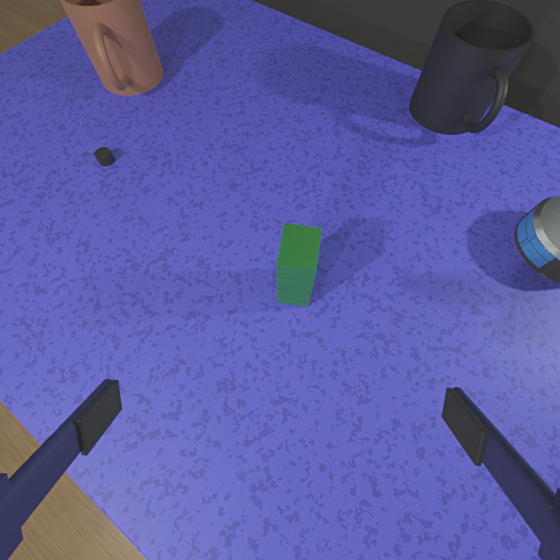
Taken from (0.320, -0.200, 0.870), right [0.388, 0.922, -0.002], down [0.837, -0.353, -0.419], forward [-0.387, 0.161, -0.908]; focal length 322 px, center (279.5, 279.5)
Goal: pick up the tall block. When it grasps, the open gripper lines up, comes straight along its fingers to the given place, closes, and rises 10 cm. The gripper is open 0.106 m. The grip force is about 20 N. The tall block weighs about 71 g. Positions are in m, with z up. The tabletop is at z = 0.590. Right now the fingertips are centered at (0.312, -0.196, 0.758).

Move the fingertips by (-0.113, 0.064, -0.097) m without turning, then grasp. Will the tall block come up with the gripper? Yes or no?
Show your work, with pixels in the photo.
Open fingertips: (231, 229) and (369, 232)
Their height above the table: 0.071 m
Way in: clear.
The fingers overlap it by 0.013 m from their tips.
Width at the pads: 0.030 m
Once gripped, the pads press on it about 5° from head-on.
Weight: about 71 g
Center of mass: (297, 269)
The pads can hold that.
Answer: Yes

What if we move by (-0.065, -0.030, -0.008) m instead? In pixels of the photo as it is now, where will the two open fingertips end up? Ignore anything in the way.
(26, 274) and (281, 279)

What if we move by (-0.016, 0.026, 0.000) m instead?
(184, 321) and (478, 327)
